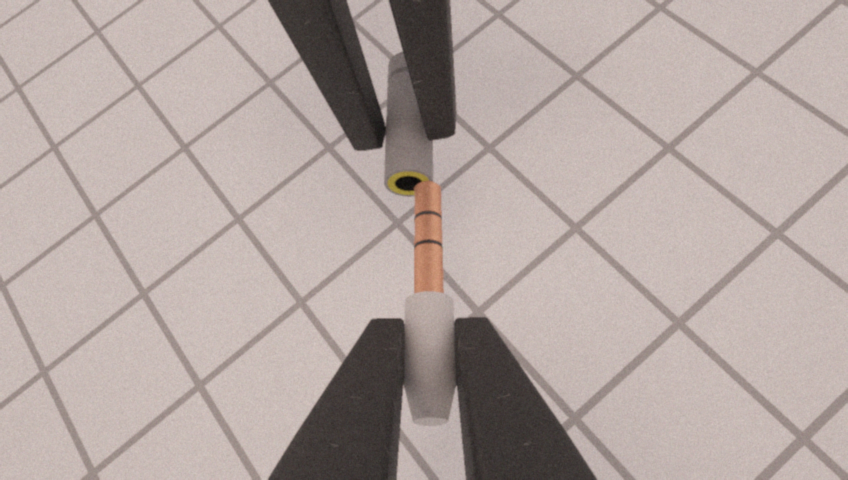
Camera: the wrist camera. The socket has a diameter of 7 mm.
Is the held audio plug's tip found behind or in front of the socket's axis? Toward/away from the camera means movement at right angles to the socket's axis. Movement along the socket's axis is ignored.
in front
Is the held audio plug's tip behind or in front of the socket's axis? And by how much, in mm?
3.6 mm in front
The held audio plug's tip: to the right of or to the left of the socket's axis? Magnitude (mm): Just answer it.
4.6 mm right
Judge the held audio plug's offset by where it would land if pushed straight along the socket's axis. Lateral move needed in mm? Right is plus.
-4.6 mm
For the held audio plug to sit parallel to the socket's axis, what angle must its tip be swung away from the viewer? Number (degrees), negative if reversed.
-3
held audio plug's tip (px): [427, 186]
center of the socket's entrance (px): [408, 183]
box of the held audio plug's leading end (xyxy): [418, 180, 436, 191]
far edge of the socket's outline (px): [408, 191]
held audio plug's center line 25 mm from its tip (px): [428, 280]
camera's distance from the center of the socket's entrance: 14.3 cm
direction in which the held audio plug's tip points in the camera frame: [-0.01, -0.86, 0.51]
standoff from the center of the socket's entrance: 3.1 mm
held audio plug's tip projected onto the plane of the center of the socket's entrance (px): [427, 175]
